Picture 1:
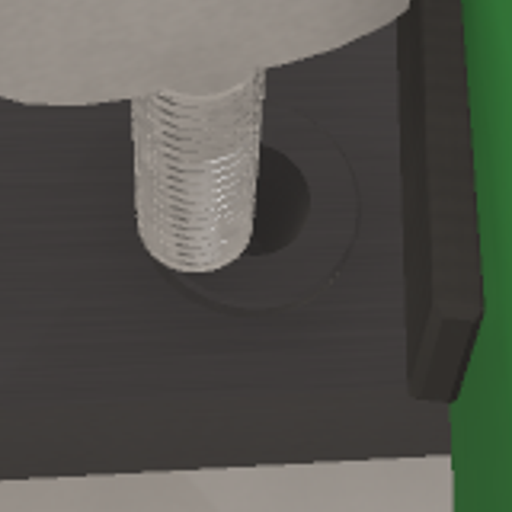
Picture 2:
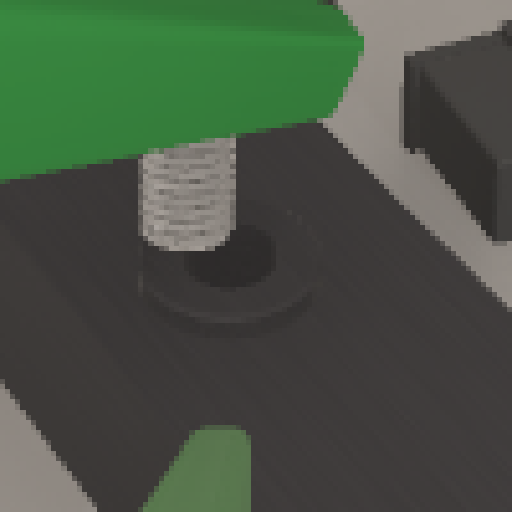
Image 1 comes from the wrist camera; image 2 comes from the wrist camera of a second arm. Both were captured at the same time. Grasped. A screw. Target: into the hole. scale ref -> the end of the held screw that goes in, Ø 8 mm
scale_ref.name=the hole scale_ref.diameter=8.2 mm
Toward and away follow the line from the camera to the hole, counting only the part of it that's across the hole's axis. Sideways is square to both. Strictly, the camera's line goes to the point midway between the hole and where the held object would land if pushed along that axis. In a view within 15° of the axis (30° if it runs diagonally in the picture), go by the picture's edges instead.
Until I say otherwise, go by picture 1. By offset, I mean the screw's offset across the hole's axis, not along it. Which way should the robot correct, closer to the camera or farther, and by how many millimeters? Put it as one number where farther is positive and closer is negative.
+3 mm

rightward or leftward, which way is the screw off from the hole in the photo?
leftward

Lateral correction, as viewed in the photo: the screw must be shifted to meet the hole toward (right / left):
Right

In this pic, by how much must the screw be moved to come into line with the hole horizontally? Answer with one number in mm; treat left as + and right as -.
-3 mm

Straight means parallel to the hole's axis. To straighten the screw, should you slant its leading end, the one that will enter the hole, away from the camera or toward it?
away

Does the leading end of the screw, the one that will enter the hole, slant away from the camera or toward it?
toward

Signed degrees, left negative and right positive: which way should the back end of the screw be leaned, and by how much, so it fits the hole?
+9°

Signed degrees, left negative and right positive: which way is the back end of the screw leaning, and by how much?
-9°
